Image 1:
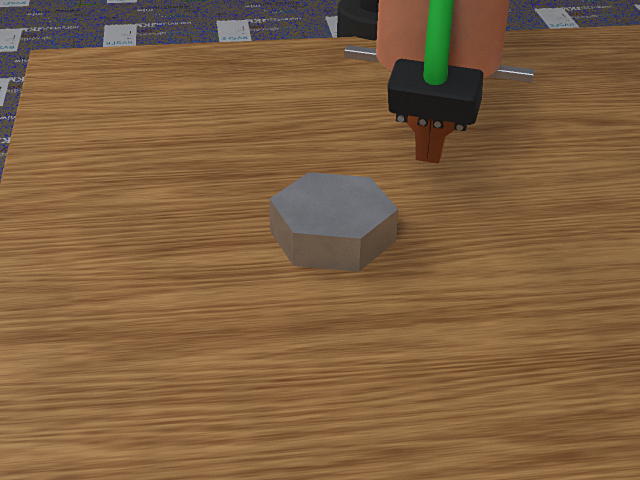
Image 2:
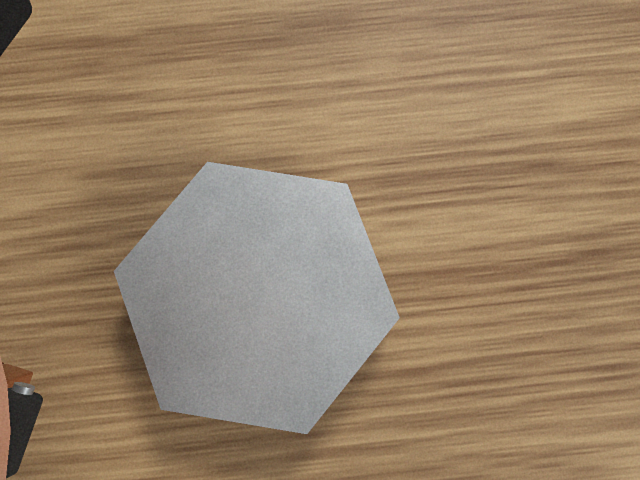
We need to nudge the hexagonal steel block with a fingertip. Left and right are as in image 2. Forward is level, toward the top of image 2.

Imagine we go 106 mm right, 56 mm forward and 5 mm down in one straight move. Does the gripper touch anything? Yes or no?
No
